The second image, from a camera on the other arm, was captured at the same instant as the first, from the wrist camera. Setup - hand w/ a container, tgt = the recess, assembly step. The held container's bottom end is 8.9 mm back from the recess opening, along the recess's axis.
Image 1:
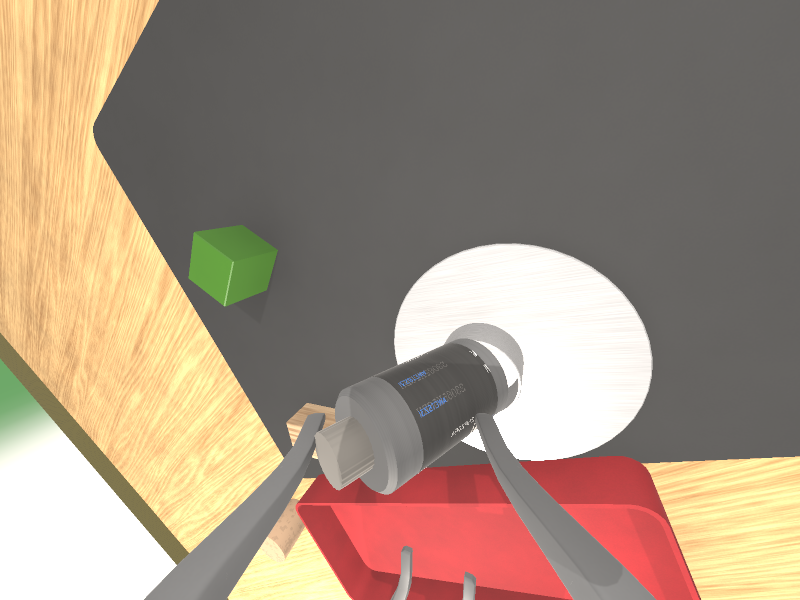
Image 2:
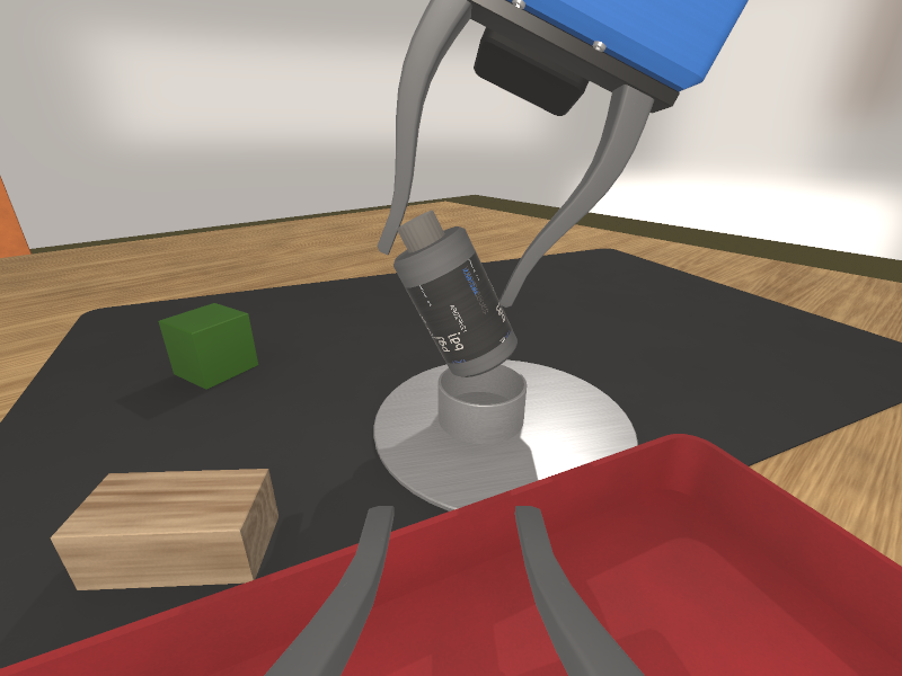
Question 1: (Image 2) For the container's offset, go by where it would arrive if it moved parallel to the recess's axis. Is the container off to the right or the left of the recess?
It's off to the right.

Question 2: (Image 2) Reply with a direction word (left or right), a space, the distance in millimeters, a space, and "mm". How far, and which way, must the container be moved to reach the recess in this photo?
left 0.9 mm

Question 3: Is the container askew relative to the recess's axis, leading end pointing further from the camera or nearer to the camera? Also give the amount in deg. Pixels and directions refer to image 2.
1° nearer

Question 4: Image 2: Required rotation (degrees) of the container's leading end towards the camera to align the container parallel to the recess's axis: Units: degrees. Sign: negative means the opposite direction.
-1

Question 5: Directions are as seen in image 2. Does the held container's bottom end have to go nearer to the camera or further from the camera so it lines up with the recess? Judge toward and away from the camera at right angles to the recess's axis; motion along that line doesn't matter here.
Nearer

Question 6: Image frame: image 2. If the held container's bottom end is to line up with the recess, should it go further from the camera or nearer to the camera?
Nearer

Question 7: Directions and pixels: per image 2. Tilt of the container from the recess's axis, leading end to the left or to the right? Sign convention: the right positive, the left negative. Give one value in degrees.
27
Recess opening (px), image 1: (474, 379)
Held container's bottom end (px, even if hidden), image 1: (474, 375)
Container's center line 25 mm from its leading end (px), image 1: (438, 396)
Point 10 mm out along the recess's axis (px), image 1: (470, 391)
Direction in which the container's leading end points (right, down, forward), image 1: [0.77, -0.21, 0.61]
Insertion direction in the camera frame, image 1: [0.39, -0.33, 0.86]
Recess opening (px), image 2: (482, 381)
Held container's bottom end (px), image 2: (485, 357)
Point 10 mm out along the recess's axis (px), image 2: (483, 363)
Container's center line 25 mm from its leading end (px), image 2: (464, 316)
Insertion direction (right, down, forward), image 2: [-0.01, 0.90, 0.43]
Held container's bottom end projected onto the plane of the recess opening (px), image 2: (484, 372)
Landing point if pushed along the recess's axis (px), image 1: (478, 365)

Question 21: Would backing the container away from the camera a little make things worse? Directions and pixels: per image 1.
No
